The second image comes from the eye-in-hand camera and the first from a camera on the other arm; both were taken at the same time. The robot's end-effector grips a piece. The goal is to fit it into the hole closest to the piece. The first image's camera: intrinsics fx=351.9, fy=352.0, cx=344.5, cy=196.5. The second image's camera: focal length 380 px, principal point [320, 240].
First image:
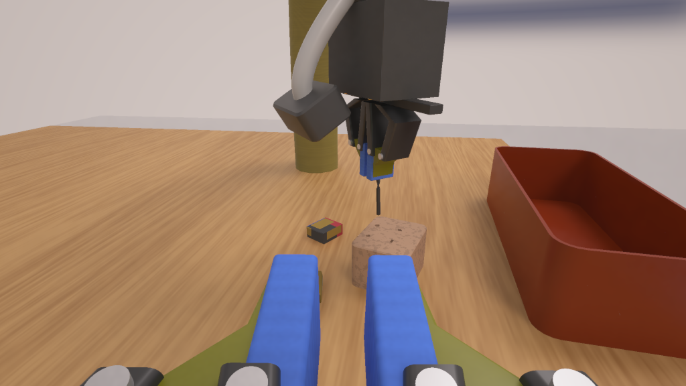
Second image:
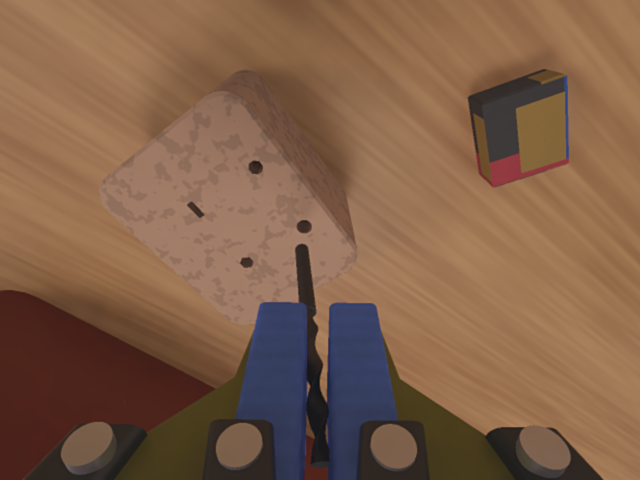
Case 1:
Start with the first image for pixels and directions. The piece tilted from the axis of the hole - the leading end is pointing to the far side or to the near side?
Near side
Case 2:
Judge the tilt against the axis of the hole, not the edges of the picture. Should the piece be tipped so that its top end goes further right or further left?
right
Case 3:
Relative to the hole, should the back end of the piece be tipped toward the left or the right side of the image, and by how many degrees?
Toward the right side, 2 degrees
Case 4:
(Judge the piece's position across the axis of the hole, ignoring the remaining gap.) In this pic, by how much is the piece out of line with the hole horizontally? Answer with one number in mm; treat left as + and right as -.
-1 mm
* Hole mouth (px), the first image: [377, 225]
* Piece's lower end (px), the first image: [378, 214]
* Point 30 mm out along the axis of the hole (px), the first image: [378, 193]
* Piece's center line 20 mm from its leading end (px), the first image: [378, 192]
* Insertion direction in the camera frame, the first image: [0.00, 0.93, 0.38]
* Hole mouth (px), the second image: [304, 226]
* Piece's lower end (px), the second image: [301, 248]
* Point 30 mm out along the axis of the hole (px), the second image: [302, 297]
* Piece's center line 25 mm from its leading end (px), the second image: [308, 317]
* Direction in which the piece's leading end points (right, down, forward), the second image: [-0.09, -0.52, 0.85]
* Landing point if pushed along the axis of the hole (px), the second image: [302, 228]
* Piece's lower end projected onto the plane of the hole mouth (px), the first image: [378, 225]
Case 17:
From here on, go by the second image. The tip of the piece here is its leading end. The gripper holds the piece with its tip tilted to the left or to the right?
The tip is tilted to the left.
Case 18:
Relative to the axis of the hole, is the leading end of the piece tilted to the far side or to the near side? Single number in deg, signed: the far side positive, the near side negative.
0
